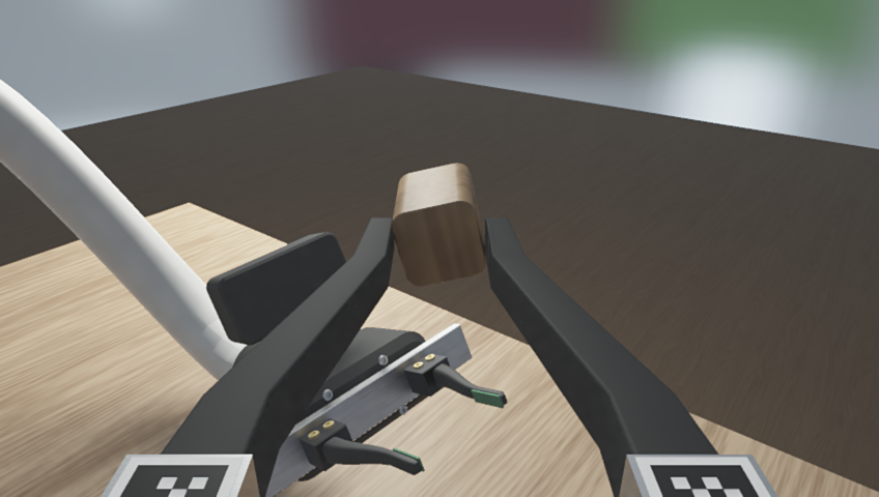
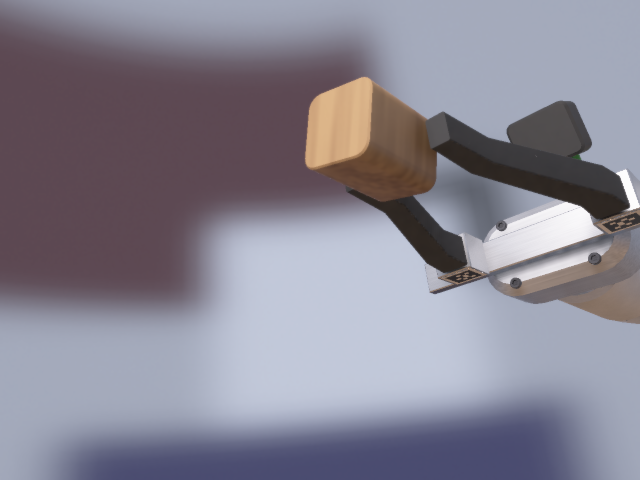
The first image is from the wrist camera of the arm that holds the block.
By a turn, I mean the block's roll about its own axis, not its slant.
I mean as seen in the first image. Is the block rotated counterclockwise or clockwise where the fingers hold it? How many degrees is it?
13° counterclockwise
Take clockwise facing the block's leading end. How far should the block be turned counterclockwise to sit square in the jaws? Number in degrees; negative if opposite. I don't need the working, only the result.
13
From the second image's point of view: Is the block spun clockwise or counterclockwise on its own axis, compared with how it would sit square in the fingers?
Clockwise
